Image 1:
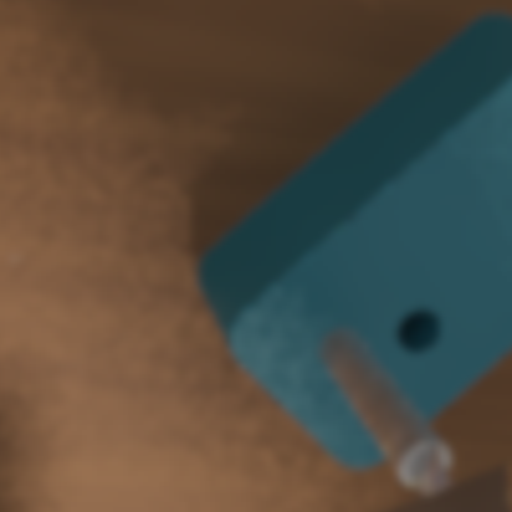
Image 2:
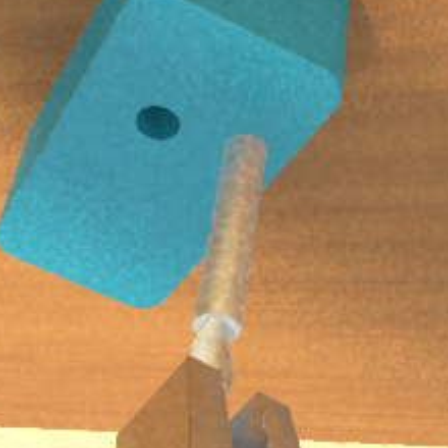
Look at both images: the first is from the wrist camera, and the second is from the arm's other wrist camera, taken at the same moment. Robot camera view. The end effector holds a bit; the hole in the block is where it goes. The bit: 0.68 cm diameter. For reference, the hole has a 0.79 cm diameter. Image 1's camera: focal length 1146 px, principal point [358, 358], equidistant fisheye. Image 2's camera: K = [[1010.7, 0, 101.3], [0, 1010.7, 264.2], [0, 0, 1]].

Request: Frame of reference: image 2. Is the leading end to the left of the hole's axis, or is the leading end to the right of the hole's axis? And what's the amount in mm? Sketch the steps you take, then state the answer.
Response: Leading end at [246, 146], hole at [157, 123]
Gap along the axis ≈ 8.2 mm
Pushed straight in, it lands at [251, 113]
Its miss has a component of 90.0 px to the right
Scale that way ≈ 5.86 px/mm
Offset = 90.0 / 5.86 = 15.4 mm
So: 15.4 mm right
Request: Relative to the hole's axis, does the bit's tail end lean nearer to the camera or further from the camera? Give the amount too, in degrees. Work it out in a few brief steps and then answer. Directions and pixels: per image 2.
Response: Leading end at [246, 146]
30 mm back along its center line: [222, 288]
If it were straight, that would be at [225, 290]
The difference has a component of 0.8 px nearer to the camera
At about 4.27 px/mm, that's 0.8 / 4.27 = 0.2 mm
Its tail end leans asin(0.2 / 30) = 0° that way
So: 0 degrees
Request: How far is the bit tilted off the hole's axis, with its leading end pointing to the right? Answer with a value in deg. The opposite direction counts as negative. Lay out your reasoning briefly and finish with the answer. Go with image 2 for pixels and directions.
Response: Leading end at [246, 146]
30 mm back along its center line: [222, 288]
If it were straight, that would be at [225, 290]
The difference has a component of 2.5 px to the left
At about 6.95 px/mm, that's 2.5 / 6.95 = 0.4 mm
Its tail end leans asin(0.4 / 30) = 1° that way, so its leading end points to the right
So: 1
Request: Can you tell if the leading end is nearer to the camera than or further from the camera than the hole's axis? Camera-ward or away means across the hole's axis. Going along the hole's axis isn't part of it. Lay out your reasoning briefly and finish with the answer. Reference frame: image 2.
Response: Image 2: leading end at [246, 146], hole at [157, 123]
Image 1: leading end at [339, 346], hole at [419, 331]
Let g be the gap along the axis, d the offset away from image 2's camera, and s the offset to the right in image 2
s ≈ 15.4 mm
In image 2 it looks 0.5 mm out along the axis: 0.69 g + 0.72 d - 0.05 s = 0.5
In image 1 it looks -10.7 mm across the axis (right is positive): 0.95 d - 0.32 s = -10.7
Solving: g = 8.2 mm, d = -6.1 mm
So: nearer
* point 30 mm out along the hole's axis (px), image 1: [491, 411]
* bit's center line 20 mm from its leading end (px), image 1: [381, 404]
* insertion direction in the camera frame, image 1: [-0.30, -0.40, 0.86]
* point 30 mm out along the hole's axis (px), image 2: [127, 253]
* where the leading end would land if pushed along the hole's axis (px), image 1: [324, 326]
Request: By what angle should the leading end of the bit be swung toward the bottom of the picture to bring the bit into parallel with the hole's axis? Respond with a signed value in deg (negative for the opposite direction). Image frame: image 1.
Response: 1
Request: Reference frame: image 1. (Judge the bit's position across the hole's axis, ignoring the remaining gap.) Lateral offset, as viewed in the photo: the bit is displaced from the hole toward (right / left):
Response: Left
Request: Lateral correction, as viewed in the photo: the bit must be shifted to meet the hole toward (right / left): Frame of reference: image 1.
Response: Right
